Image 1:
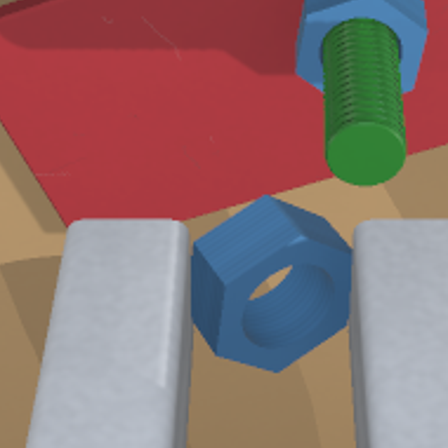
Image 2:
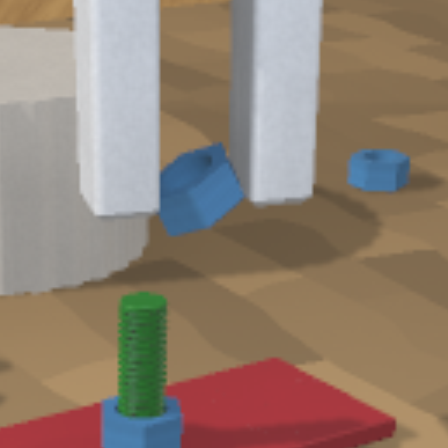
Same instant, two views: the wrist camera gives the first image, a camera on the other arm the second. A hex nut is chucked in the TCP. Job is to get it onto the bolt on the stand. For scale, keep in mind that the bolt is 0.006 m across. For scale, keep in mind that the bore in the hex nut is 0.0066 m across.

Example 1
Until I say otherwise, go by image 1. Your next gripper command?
Swing the hex nut's tail end 28° to the left, pivoting on its leading end. Move the hex nut 7.6 mm to the right and 1.5 mm toward the viewer. Then slide it straight on.
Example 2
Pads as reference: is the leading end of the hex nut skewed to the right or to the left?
left
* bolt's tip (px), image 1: (365, 156)
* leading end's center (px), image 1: (253, 261)
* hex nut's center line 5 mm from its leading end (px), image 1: (288, 305)
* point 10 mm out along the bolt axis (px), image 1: (369, 247)
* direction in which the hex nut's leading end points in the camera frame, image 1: [-0.45, -0.51, 0.73]
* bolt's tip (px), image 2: (143, 300)
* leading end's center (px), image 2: (205, 209)
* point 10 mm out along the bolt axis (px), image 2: (144, 215)
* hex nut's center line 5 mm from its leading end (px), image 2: (186, 172)
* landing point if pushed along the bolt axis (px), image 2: (202, 291)
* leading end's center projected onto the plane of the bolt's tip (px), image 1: (258, 172)
